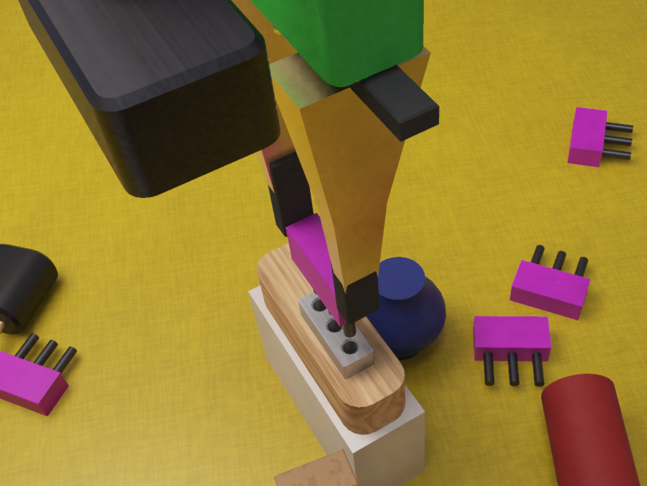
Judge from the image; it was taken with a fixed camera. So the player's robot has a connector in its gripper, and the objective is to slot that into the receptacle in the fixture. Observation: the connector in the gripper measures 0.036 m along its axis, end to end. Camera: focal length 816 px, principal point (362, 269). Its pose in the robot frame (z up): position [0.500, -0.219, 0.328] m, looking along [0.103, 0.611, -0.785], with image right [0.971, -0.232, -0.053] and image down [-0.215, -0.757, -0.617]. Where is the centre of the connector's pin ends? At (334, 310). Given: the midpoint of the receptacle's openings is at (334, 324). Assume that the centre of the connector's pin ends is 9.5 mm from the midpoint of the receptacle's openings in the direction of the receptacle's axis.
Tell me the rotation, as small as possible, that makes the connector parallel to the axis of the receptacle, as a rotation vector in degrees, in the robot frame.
[0, 0, 0]

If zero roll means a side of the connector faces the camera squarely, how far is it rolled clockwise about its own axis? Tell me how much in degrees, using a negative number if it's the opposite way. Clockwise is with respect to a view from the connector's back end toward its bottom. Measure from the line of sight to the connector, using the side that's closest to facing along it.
-23

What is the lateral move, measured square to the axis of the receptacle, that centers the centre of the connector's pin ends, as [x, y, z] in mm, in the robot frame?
[-0.5, 0.0, 0.0]

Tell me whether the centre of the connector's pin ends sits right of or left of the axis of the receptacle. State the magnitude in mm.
right, 0.5 mm

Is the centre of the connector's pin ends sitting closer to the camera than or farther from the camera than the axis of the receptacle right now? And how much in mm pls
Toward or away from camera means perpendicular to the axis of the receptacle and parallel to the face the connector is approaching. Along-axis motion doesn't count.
farther, 0.1 mm

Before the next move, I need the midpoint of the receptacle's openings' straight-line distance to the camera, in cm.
32.4 cm

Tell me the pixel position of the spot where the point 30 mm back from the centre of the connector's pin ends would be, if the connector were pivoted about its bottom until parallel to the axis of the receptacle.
(327, 262)

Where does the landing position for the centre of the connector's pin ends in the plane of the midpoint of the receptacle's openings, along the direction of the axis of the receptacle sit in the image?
(336, 324)

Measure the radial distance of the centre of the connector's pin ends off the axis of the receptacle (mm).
0.5 mm
